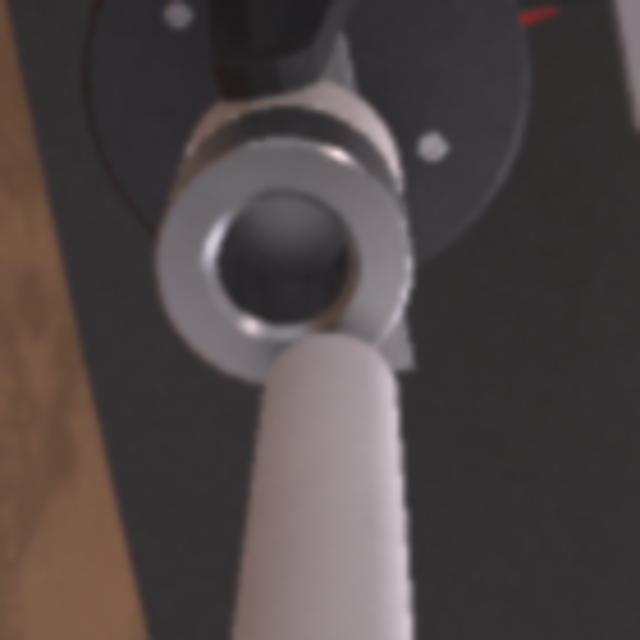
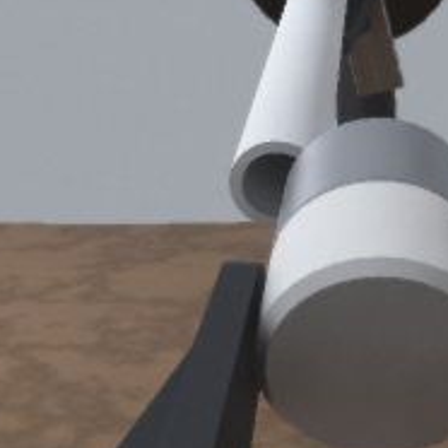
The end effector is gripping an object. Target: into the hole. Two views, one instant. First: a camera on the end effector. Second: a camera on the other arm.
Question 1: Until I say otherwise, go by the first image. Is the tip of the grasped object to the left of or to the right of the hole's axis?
right

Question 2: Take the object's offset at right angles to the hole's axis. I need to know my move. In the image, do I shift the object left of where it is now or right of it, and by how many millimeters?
Left of it, 6.6 mm

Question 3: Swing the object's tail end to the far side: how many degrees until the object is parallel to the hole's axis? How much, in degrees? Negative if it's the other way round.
0

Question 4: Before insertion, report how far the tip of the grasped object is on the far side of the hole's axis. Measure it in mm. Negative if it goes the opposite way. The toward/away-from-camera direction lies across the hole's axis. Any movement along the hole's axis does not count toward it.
15.3

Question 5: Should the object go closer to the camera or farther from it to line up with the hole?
Closer

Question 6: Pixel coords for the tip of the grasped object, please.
[329, 395]

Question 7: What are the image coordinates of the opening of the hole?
[282, 265]

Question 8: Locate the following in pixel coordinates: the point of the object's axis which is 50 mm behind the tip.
[324, 574]

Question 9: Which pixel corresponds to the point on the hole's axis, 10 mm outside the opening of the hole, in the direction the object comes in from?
[279, 289]

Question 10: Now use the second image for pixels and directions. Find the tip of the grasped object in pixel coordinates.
[277, 185]

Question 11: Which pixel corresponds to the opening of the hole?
[379, 205]

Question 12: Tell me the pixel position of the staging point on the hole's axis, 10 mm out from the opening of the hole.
[378, 178]

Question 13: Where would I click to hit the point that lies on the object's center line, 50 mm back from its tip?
[299, 83]

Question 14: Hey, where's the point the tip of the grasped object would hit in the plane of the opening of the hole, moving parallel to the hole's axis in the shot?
[276, 192]

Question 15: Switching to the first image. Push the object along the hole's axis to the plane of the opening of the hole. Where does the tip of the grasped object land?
[330, 388]
